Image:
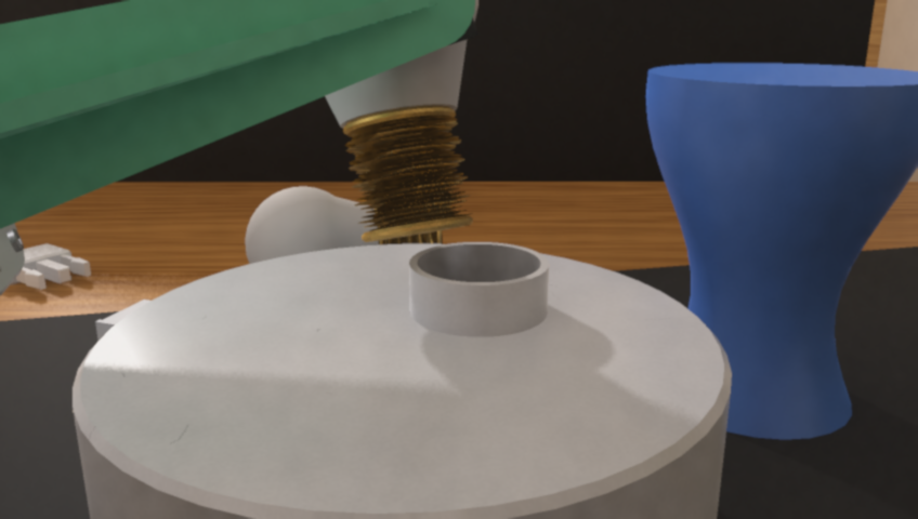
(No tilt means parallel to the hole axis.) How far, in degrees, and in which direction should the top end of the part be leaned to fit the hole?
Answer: 9° to the right

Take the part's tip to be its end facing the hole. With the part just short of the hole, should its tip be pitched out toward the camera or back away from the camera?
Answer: Back away from the camera

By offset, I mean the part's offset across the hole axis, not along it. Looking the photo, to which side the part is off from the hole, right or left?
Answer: Left

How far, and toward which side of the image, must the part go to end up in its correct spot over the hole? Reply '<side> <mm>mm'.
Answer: right 13mm

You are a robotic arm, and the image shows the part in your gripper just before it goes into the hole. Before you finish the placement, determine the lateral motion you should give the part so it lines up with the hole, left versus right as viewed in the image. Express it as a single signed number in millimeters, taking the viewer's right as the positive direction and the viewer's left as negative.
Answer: +13 mm

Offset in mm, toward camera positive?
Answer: -4 mm

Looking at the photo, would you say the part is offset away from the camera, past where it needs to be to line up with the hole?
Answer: Yes

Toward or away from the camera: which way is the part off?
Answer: Away from the camera
